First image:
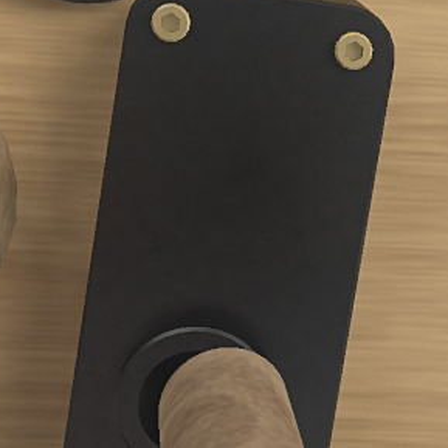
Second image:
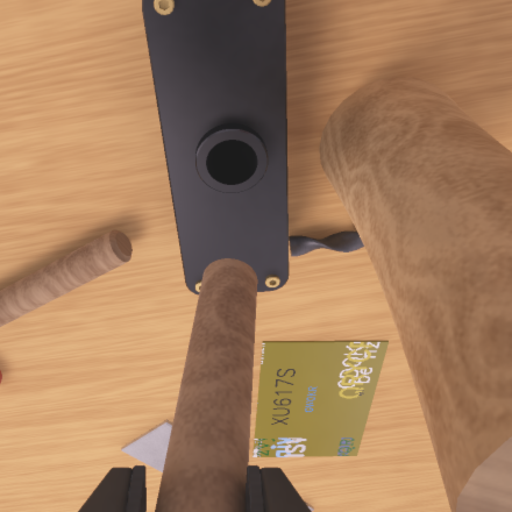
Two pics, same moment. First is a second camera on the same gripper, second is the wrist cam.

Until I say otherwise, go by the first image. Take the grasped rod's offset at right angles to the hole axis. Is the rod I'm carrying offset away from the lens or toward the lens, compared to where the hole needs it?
It's offset toward the lens.

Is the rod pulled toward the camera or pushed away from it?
pulled

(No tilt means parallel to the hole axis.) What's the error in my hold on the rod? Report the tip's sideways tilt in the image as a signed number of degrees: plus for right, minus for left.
-7°

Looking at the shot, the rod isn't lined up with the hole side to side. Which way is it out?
Right
